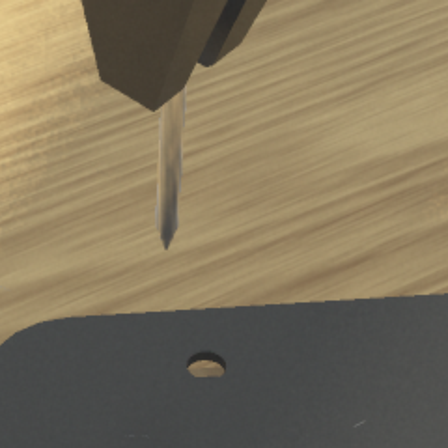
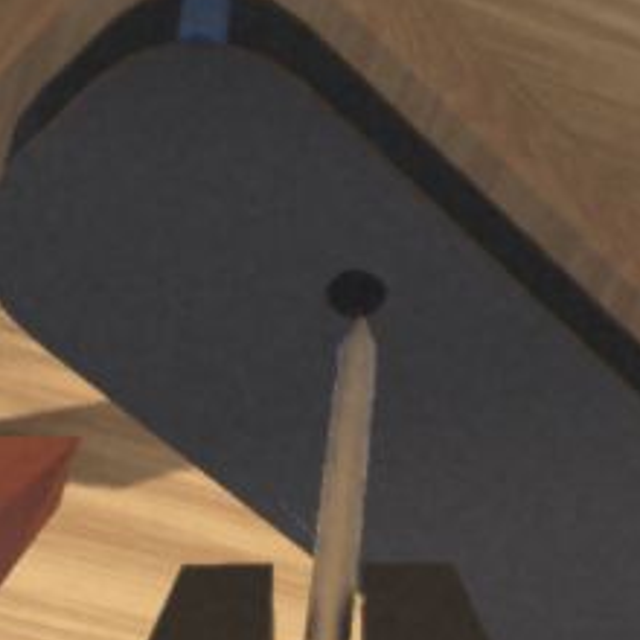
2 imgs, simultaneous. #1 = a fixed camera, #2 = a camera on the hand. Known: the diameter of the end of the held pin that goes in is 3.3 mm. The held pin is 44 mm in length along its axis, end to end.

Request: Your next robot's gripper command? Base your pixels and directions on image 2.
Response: Swing the held pin's back end 5 degrees right and 3 degrees closer to the camera, pivoting on its tip. Shift the held pin 9 mm farther from the camera. Then slide it straight in.
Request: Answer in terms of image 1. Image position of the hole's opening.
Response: (206,364)
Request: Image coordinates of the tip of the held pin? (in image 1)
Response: (165,248)
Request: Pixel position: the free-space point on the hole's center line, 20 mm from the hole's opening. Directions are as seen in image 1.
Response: (215,263)
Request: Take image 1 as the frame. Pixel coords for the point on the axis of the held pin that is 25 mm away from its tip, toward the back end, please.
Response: (172,118)
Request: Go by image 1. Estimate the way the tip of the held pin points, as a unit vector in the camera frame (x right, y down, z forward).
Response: [0.01, 0.56, 0.83]
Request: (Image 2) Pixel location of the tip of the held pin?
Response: (361,318)
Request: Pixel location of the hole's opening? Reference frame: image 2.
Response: (355,295)
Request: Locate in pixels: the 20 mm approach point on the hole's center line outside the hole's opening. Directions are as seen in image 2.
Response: (360,411)
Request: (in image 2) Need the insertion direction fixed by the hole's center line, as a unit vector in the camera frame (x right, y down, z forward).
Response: [0.00, -0.53, 0.85]
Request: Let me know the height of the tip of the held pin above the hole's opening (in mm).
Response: 18 mm
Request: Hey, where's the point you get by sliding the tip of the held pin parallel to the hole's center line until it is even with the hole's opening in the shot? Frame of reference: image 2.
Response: (357,220)
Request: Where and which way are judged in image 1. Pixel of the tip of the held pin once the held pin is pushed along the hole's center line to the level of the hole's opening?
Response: (160,338)
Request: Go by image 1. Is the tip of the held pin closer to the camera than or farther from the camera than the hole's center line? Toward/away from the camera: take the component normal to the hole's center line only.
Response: farther
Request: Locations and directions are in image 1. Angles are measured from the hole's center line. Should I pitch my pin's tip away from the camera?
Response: No.
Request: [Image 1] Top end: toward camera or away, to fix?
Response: away
